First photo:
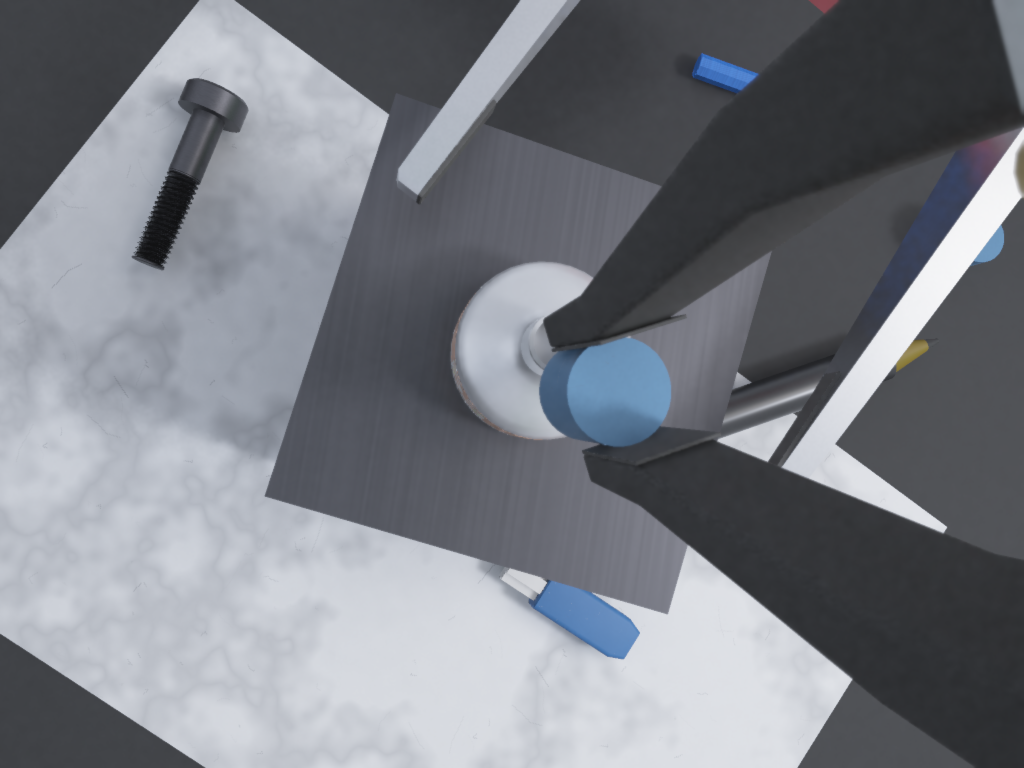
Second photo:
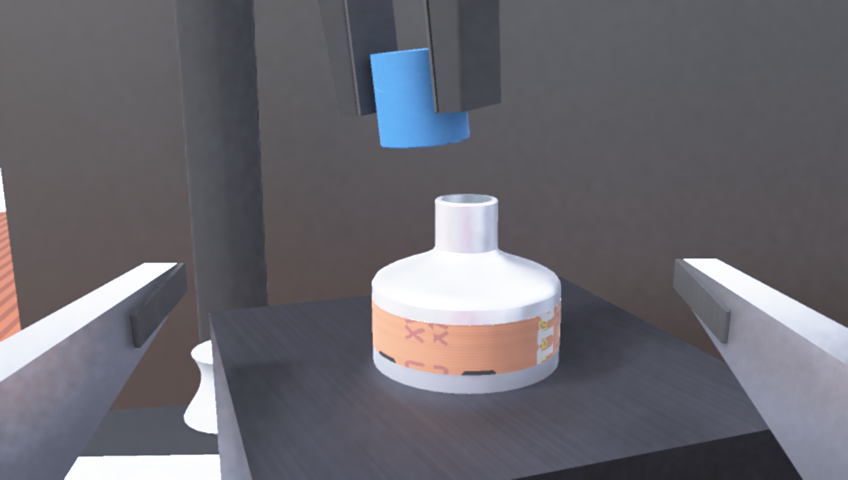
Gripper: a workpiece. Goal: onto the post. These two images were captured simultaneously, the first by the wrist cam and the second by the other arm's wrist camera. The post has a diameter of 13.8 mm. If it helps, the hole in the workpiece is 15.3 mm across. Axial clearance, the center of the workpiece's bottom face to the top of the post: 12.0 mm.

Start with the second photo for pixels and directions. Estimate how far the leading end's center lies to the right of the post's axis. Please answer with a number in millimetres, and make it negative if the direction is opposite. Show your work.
Leading end at (425, 141), post at (466, 199)
Gap along the axis ≈ 12.0 mm
Pushed straight on, it lands at (425, 193)
Its miss has a component of 41.1 px left
Scale that way ≈ 4.46 px/mm
Offset = 41.1 / 4.46 = 9.2 mm
Answer: -9.2
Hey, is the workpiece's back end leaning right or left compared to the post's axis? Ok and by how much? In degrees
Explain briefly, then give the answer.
Leading end at (425, 141)
20 mm back along its center line: (415, 50)
If it were straight, that would be at (424, 49)
The difference has a component of 9.0 px left
At about 4.57 px/mm, that's 9.0 / 4.57 = 2.0 mm
Its back end leans asin(2.0 / 20) = 6° that way, so its leading end points right
Answer: 6° left
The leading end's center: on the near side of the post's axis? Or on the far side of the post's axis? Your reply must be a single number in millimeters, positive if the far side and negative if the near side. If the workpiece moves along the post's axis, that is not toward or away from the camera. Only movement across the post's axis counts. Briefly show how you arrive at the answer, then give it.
Leading end at (425, 141), post at (466, 199)
Gap along the axis ≈ 12.0 mm
Pushed straight on, it lands at (425, 193)
Its miss has a component of 5.1 px to the far side
Scale that way ≈ 0.76 px/mm
Offset = 5.1 / 0.76 = 6.7 mm
Answer: 6.7
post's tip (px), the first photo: (559, 343)
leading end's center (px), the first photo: (586, 391)
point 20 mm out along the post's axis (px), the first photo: (578, 333)
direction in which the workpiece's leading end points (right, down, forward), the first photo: [-0.23, 0.01, 0.97]
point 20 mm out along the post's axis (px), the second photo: (467, 107)
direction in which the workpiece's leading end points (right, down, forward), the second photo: [0.10, 0.96, 0.25]
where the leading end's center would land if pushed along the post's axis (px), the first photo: (574, 393)
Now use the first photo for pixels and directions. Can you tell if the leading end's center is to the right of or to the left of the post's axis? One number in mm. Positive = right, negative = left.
3.2
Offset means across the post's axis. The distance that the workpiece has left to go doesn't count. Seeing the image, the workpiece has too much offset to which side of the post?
The right
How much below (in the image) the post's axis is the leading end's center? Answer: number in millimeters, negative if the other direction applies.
10.9
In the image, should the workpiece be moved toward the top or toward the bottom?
Top
